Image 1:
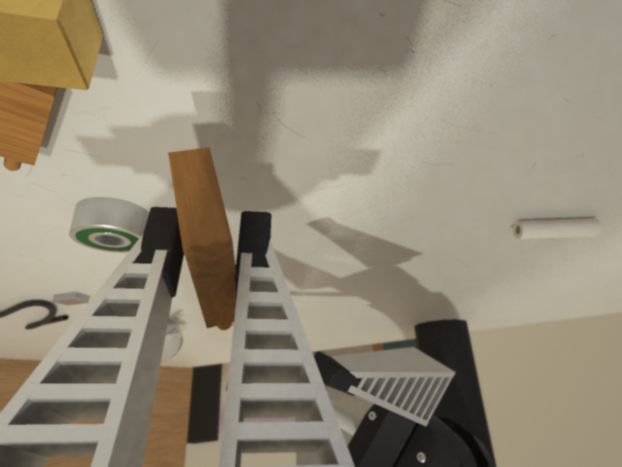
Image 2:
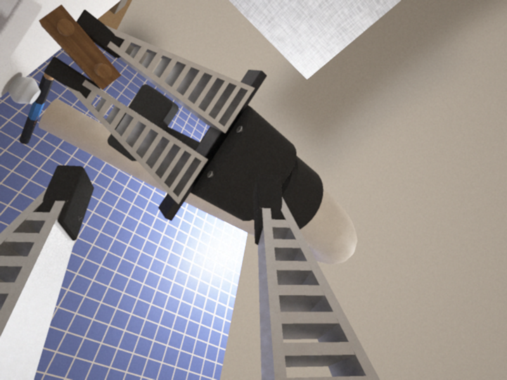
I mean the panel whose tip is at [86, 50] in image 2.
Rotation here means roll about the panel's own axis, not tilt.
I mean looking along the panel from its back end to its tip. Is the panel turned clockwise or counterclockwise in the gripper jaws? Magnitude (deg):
16° counterclockwise
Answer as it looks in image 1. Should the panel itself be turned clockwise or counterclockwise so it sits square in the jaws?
Clockwise
